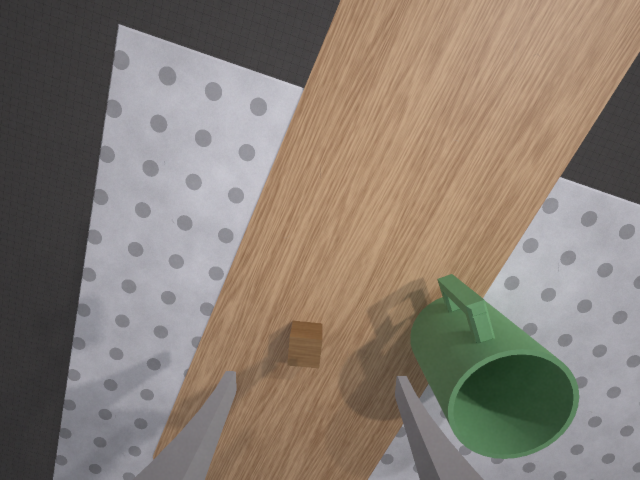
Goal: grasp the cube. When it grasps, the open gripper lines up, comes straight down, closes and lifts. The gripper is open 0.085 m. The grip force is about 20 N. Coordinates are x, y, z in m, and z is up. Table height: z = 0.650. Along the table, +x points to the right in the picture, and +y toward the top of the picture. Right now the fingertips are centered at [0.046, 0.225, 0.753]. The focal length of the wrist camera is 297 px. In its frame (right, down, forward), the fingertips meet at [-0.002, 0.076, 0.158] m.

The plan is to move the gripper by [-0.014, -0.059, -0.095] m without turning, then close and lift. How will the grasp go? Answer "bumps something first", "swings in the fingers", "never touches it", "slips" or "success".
never touches it
